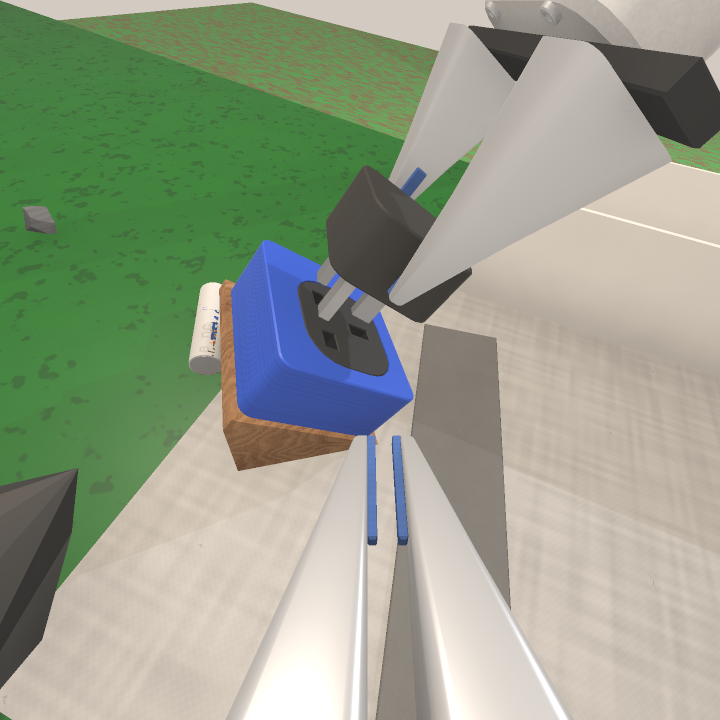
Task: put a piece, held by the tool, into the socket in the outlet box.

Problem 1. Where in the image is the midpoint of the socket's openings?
(344, 326)
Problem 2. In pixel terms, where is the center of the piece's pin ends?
(343, 307)
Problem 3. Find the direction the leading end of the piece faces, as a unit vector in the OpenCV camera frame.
[-0.60, 0.63, 0.49]
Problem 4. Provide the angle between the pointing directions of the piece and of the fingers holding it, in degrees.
0.0°
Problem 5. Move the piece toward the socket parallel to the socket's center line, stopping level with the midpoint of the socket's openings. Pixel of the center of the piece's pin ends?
(332, 319)
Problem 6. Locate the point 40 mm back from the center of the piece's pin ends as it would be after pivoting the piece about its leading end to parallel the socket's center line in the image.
(416, 224)
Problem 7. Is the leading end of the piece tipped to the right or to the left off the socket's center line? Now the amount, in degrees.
right, 1.6°
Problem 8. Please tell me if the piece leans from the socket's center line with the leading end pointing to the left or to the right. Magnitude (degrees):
right, 1.6°
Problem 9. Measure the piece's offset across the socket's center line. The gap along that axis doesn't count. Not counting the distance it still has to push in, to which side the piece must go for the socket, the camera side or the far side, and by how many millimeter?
To the far side, 3 mm.
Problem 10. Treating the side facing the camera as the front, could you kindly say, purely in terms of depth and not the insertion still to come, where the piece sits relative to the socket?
In front of it
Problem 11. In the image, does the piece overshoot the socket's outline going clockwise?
Yes.
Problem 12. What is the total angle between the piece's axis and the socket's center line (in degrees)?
1.7°
